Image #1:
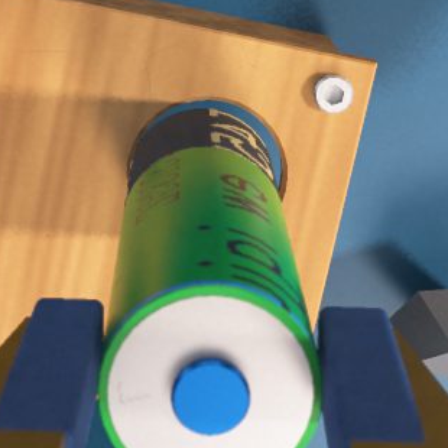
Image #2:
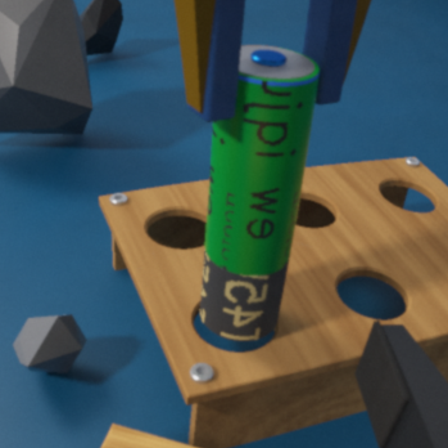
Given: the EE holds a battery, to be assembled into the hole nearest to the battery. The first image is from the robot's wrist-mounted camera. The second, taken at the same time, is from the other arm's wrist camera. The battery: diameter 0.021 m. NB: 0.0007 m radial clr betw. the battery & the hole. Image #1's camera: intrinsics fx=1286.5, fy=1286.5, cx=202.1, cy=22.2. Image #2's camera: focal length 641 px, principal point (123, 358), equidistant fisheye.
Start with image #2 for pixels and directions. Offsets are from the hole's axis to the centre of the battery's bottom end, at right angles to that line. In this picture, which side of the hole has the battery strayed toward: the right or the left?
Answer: It has strayed toward the right.

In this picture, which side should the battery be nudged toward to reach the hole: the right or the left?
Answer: It should be nudged toward the left.
